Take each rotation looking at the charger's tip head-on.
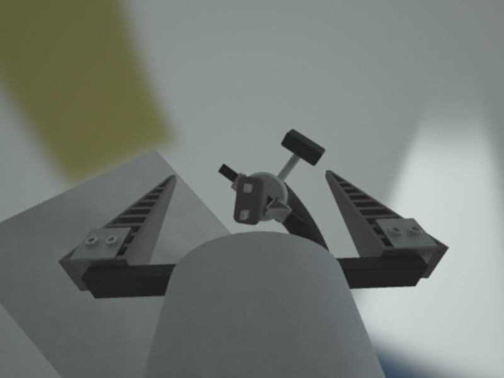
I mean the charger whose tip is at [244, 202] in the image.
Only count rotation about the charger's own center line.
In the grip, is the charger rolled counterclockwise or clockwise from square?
counterclockwise
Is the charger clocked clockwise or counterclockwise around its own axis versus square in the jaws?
counterclockwise
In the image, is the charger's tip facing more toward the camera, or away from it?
toward
